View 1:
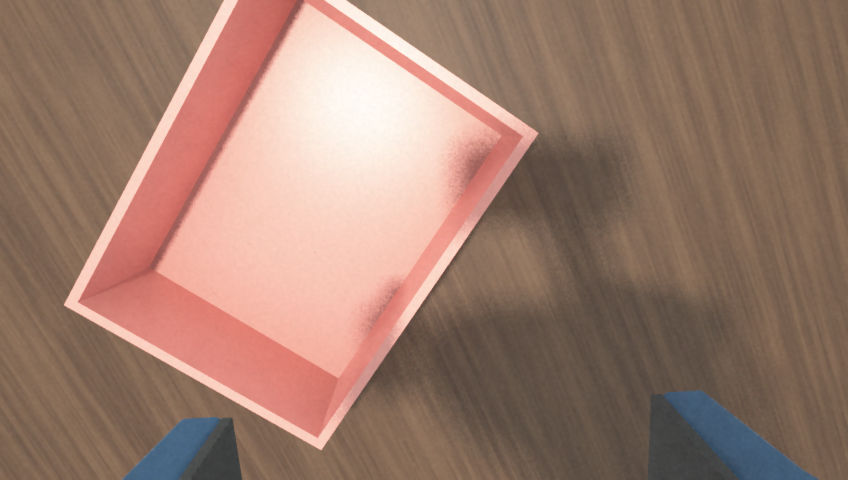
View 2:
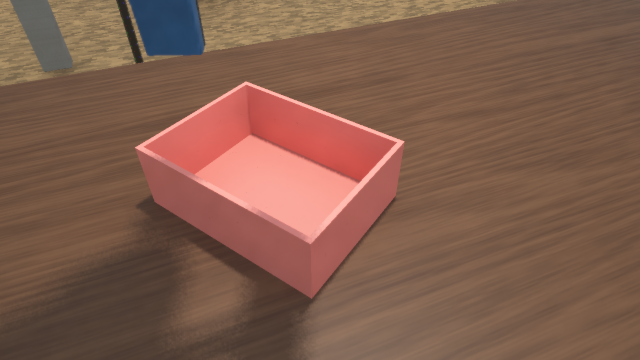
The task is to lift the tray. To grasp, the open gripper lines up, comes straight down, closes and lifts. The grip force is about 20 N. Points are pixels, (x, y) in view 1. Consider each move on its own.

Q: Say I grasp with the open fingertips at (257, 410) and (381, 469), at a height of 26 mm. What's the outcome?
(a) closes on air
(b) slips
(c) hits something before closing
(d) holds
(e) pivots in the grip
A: a

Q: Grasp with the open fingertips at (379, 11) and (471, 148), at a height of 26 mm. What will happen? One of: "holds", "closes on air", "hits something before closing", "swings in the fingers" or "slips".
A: hits something before closing

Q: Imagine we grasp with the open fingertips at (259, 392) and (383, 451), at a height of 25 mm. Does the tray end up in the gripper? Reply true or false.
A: false

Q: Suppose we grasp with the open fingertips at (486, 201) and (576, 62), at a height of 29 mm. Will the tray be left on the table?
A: Yes
